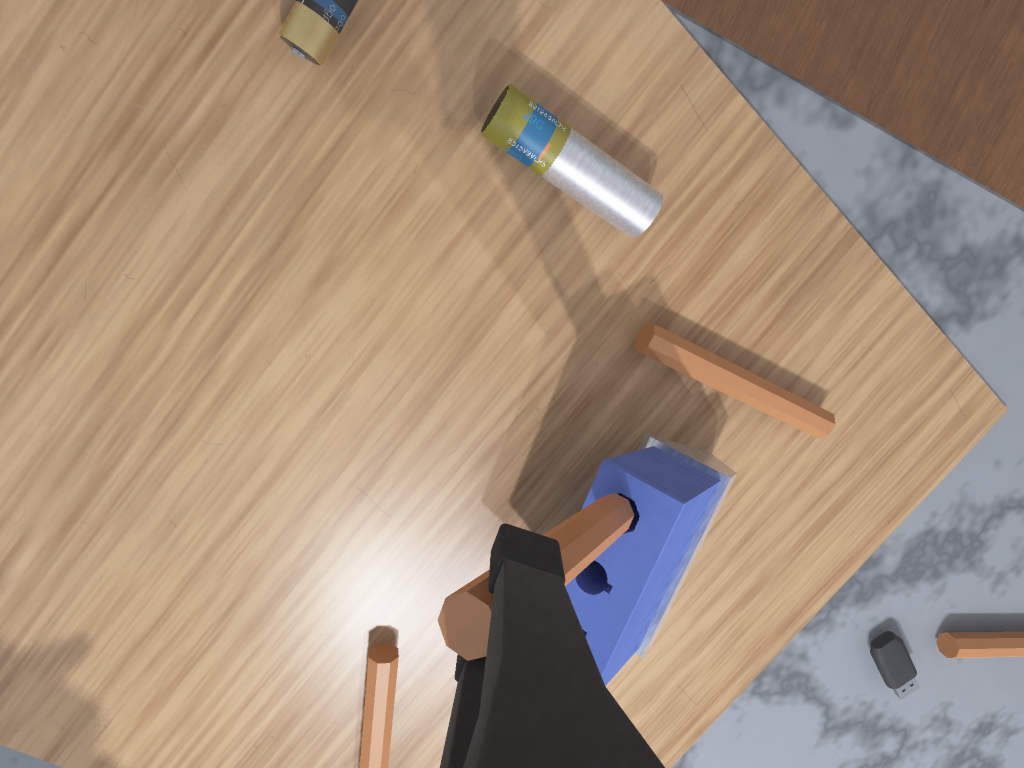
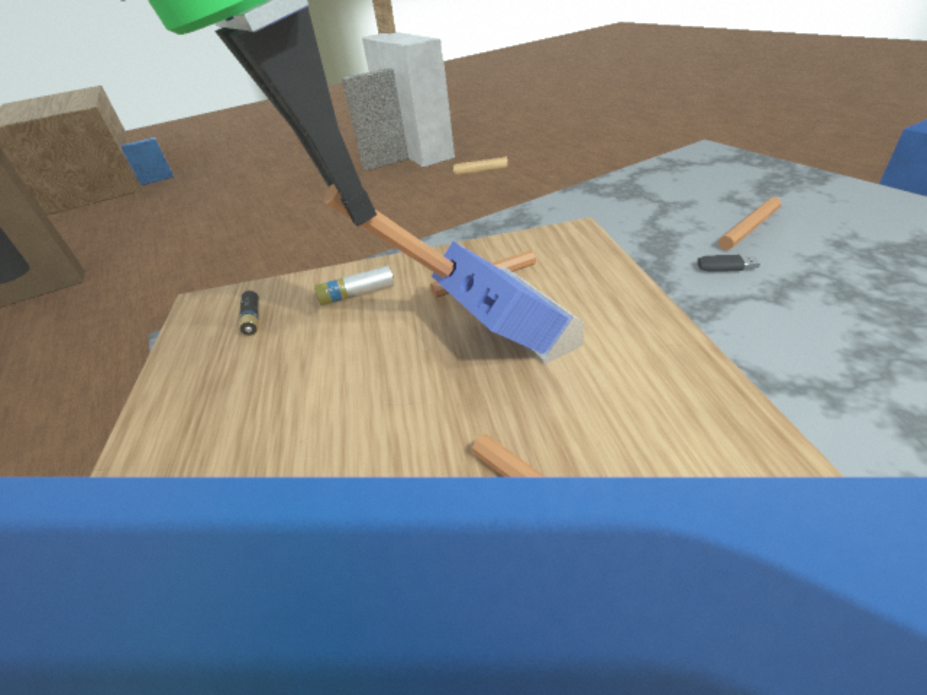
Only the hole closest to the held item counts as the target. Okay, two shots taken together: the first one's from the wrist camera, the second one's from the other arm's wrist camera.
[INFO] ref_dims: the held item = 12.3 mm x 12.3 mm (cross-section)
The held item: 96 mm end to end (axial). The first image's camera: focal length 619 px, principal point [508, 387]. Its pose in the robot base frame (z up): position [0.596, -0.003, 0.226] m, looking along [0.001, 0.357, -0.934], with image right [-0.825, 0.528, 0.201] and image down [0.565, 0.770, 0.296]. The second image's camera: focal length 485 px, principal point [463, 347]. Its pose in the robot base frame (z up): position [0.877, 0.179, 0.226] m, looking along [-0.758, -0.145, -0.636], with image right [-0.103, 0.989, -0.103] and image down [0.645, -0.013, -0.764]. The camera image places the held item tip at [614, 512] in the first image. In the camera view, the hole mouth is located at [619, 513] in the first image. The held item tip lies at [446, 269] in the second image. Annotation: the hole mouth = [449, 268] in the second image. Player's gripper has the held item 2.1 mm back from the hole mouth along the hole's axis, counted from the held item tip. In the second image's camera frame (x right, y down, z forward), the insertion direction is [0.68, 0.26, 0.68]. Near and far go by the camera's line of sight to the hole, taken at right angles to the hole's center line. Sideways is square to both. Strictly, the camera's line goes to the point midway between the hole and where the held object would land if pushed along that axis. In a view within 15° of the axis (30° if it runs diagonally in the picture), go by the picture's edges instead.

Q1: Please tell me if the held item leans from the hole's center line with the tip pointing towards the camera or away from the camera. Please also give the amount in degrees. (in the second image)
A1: away, 1°
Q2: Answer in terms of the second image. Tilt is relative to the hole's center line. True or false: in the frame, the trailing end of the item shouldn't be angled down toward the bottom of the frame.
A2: False
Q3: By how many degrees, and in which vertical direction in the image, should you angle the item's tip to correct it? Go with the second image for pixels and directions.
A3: 5° up
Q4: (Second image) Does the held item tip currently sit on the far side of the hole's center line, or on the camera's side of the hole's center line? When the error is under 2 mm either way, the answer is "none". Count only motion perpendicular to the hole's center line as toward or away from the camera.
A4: none
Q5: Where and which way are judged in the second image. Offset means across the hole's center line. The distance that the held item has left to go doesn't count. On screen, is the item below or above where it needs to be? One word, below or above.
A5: below
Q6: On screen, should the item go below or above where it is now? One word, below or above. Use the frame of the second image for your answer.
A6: above
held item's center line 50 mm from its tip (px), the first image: [557, 556]
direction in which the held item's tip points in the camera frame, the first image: [0.44, -0.04, 0.90]
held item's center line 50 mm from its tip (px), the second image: [392, 233]
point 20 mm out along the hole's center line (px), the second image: [428, 257]
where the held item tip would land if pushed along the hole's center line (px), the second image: [448, 270]
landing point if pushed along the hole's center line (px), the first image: [616, 511]
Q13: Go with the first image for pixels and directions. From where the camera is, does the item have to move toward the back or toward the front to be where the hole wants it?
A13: front
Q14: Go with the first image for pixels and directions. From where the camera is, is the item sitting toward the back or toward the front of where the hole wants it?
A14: back
